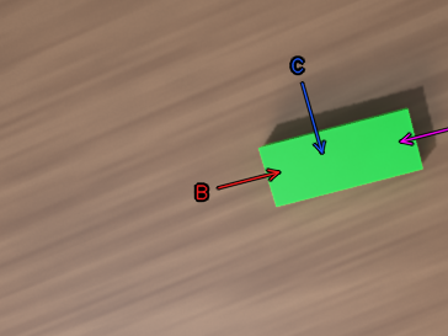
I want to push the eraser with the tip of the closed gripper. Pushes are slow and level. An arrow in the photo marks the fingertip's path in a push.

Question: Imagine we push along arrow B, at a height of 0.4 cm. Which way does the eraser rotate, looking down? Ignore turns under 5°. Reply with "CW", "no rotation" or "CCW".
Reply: no rotation

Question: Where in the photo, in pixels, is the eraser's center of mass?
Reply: (342, 156)

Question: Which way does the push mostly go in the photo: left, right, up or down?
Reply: right

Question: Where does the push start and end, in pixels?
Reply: From (218, 188) to (278, 172)
